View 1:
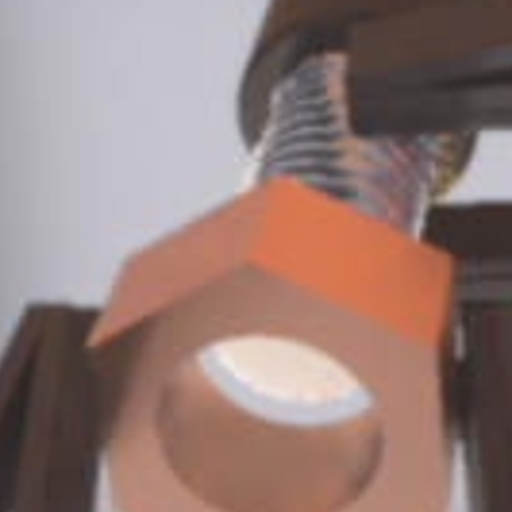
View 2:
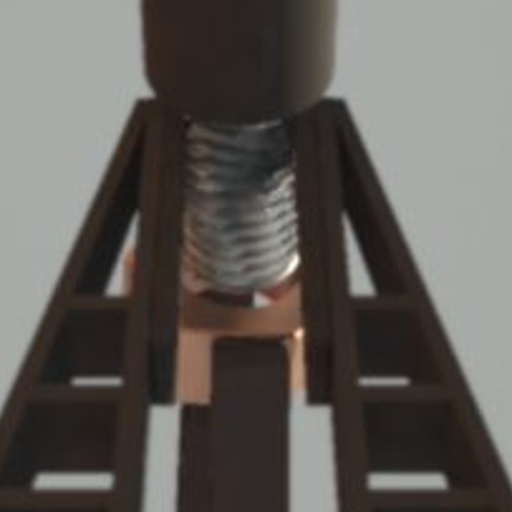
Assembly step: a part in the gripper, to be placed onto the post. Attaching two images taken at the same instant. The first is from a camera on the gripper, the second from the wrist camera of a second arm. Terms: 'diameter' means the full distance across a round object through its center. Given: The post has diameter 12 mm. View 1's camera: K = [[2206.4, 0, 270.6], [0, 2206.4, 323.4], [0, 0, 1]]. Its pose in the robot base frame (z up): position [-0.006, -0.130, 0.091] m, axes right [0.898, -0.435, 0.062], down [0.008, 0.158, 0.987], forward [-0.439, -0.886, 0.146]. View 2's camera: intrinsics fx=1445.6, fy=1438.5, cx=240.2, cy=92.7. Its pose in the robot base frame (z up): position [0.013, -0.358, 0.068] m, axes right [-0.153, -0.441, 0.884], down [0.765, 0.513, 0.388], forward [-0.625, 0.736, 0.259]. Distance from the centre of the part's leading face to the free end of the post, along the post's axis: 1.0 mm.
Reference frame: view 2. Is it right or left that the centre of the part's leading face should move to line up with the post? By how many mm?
0 mm

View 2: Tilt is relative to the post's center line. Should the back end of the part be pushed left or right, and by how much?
Right, 5°

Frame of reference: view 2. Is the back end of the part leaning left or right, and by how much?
Left, 5°
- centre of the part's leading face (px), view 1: (295, 336)
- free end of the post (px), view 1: (298, 327)
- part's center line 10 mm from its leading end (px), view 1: (269, 432)
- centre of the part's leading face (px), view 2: (238, 260)
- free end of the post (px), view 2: (239, 252)
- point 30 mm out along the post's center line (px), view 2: (239, 441)
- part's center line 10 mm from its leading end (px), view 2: (229, 330)
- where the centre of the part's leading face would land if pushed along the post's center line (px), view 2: (238, 253)
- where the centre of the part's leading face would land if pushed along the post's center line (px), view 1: (298, 325)
